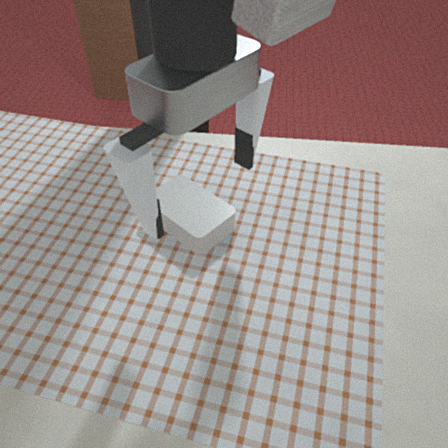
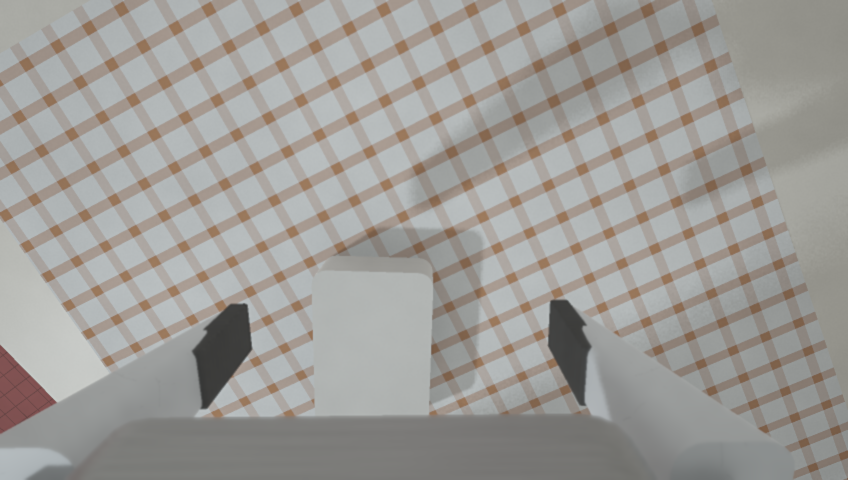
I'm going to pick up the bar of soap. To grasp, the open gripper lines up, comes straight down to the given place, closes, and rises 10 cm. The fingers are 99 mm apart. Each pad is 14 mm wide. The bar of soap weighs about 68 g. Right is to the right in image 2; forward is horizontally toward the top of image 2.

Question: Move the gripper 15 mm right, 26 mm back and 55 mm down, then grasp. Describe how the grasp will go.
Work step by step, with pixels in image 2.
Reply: Open fingertips: (331, 330) and (549, 327)
Their height above the table: 6 mm
Way in: a finger hits the bar of soap at (321, 328).
Answer: A finger hits the bar of soap on the way in.

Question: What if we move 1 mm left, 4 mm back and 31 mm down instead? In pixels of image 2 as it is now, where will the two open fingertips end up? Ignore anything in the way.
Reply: (274, 304) and (525, 301)

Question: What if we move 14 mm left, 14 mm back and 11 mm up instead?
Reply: (198, 381) and (509, 377)
